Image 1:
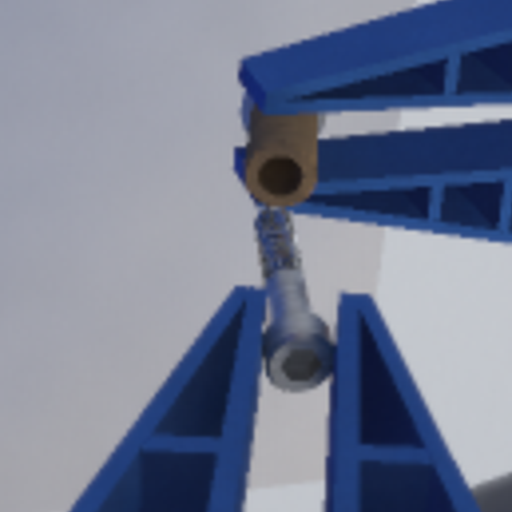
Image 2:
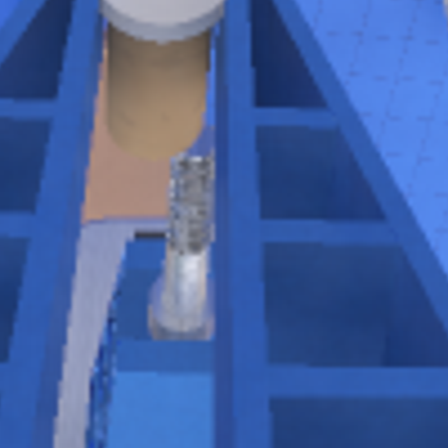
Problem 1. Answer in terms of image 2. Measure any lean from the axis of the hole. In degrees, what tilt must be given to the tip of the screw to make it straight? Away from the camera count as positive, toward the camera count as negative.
-7°

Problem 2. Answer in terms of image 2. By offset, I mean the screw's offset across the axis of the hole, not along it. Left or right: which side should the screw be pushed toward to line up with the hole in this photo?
left
